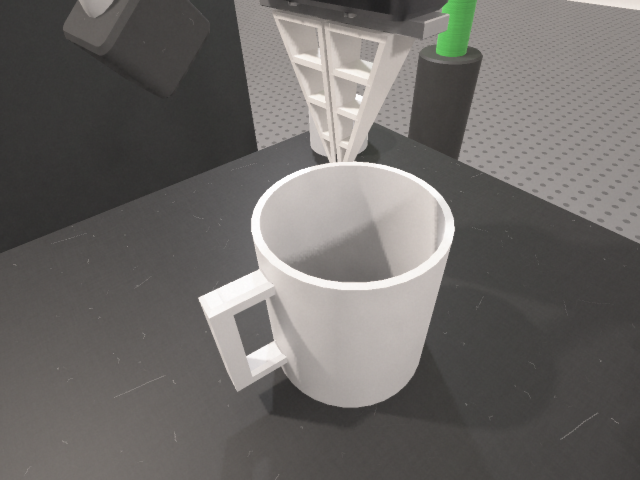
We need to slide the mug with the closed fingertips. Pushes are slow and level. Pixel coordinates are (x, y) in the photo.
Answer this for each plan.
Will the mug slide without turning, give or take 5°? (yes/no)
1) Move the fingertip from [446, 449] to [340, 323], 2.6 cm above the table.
yes
